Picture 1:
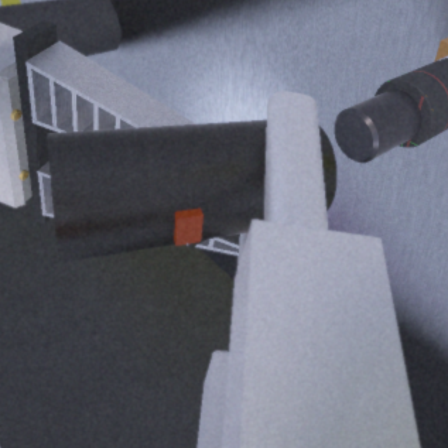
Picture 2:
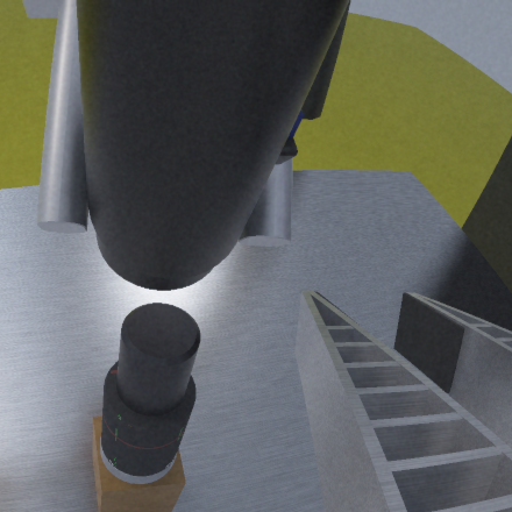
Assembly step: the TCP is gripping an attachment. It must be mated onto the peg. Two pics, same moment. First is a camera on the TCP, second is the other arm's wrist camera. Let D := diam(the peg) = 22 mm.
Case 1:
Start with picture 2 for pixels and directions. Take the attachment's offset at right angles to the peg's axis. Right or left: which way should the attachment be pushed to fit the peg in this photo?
It should be pushed to the right.
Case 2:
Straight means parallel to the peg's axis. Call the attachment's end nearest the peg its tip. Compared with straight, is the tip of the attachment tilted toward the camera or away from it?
The tip is tilted 20.5° away from the camera.
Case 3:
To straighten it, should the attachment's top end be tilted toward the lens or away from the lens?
Away from the lens, 20.5 degrees.
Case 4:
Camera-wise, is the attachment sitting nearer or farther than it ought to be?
farther
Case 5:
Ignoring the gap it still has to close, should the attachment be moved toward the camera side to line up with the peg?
Yes
